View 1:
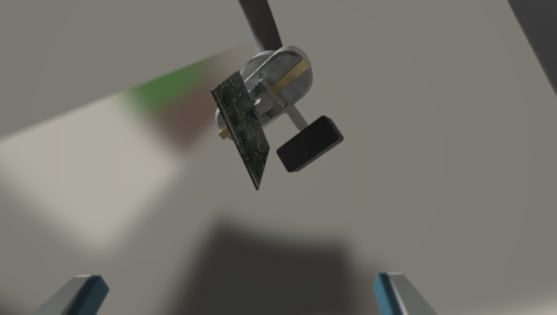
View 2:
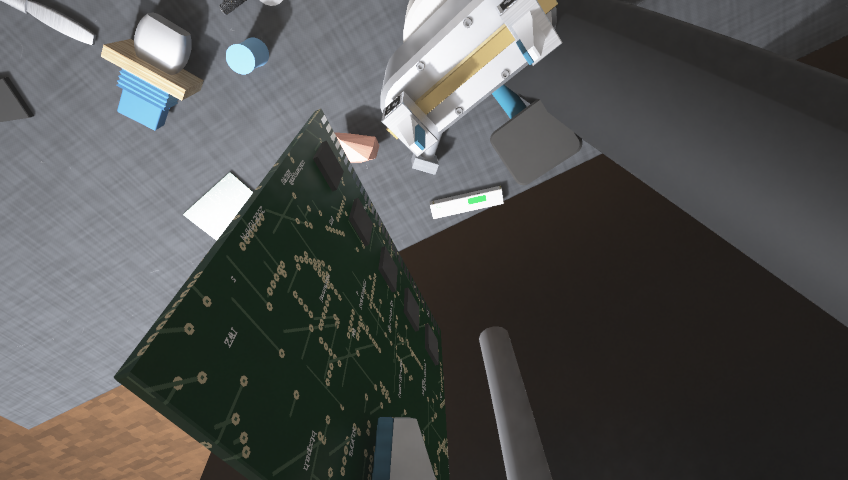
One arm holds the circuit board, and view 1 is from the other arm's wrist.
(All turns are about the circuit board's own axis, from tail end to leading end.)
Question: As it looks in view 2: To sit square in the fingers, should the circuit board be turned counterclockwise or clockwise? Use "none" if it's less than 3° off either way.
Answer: Clockwise
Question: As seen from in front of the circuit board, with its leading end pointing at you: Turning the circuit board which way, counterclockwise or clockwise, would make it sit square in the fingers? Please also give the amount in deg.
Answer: 22° counterclockwise
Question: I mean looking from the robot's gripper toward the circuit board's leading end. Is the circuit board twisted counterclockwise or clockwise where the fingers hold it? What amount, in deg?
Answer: 22° counterclockwise
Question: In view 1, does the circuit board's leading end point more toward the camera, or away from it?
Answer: Toward
